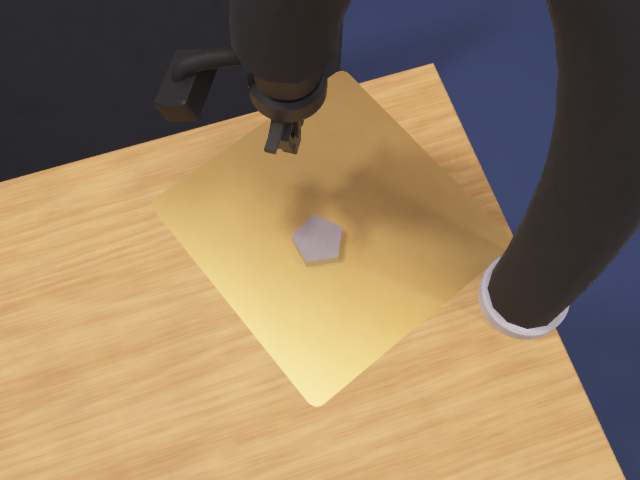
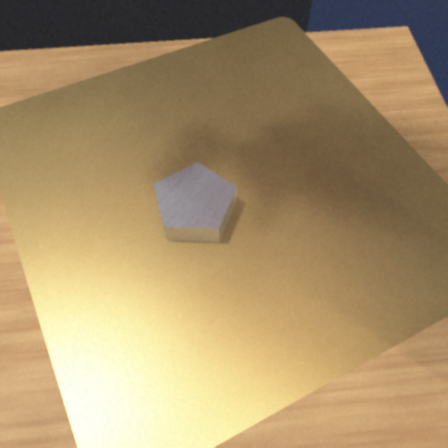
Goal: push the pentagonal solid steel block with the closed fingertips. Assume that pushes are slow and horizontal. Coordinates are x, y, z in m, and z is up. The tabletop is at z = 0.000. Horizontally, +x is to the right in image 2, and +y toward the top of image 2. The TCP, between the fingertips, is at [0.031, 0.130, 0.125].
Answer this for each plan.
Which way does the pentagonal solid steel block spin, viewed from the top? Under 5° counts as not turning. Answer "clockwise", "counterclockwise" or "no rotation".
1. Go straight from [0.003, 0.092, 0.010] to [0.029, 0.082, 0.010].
no rotation
